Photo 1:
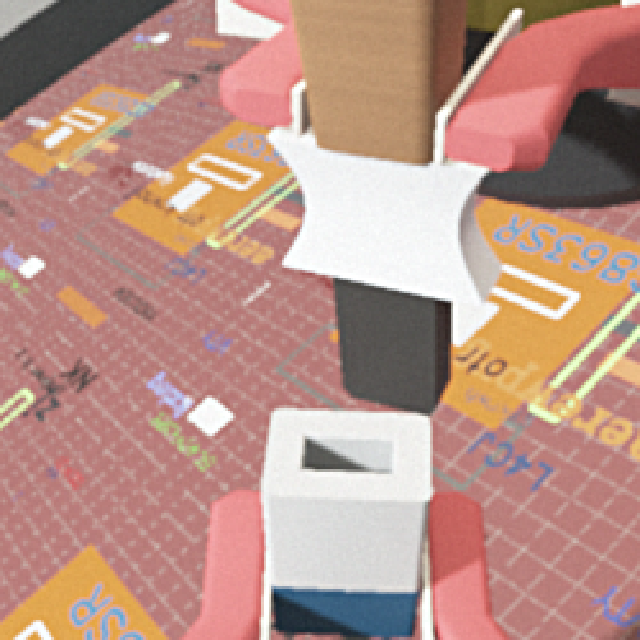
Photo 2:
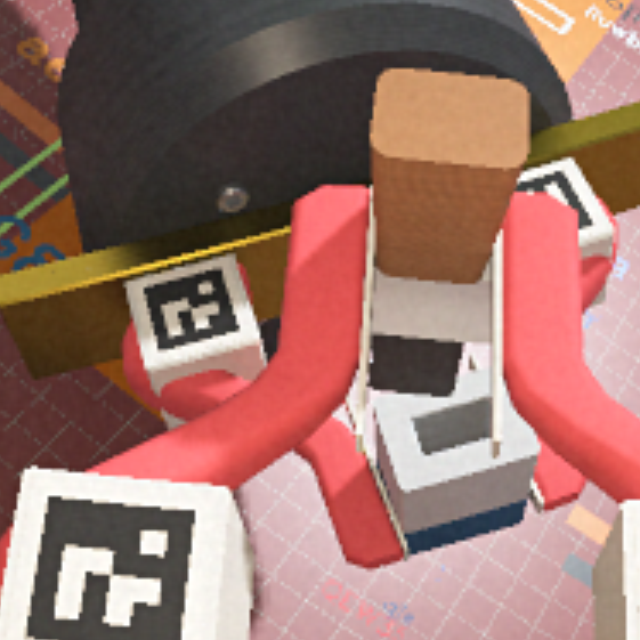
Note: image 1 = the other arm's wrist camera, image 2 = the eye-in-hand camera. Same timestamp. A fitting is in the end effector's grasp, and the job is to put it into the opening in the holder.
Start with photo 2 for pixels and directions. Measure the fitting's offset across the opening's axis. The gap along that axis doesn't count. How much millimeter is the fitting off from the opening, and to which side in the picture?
5.6 mm to the left
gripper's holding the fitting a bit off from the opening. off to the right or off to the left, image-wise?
to the left
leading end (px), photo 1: (397, 394)
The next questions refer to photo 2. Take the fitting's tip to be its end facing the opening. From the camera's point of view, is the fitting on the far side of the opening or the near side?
The far side
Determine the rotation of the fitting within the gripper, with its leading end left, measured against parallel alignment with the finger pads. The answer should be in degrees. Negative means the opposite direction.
+4
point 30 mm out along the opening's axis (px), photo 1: (351, 226)
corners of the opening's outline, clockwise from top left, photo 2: (410, 418), (488, 397), (501, 433), (423, 455)
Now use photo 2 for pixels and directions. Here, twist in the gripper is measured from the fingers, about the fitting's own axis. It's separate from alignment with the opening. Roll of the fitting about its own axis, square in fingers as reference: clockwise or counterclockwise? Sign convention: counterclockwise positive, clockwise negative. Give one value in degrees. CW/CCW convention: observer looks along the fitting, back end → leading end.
-2
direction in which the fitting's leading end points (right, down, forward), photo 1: [0.06, 0.78, 0.63]
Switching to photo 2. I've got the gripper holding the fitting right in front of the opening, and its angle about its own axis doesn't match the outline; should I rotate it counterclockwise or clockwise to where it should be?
Rotate it 21° counterclockwise.
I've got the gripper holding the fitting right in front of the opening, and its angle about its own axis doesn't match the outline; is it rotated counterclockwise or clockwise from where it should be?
It's rotated 21° clockwise from where it should be.
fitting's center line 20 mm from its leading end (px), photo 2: (424, 293)
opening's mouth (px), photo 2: (456, 426)
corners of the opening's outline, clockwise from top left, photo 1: (304, 434), (394, 438), (393, 472), (300, 468)
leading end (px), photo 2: (411, 378)
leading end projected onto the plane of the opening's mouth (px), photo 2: (411, 417)
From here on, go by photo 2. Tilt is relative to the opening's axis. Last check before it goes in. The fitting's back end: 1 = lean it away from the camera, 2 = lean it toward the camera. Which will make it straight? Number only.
2
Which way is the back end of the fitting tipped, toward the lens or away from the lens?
Away from the lens
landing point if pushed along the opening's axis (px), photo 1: (393, 473)
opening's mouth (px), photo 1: (348, 453)
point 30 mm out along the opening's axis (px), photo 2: (465, 315)
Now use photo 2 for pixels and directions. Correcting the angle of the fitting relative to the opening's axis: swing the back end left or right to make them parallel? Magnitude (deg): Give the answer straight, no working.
4 degrees left
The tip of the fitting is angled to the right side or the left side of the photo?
It is angled to the left side.
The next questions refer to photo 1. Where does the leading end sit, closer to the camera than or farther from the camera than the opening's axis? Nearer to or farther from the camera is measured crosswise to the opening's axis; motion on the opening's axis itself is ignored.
closer
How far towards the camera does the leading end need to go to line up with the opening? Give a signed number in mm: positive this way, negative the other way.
-2.7
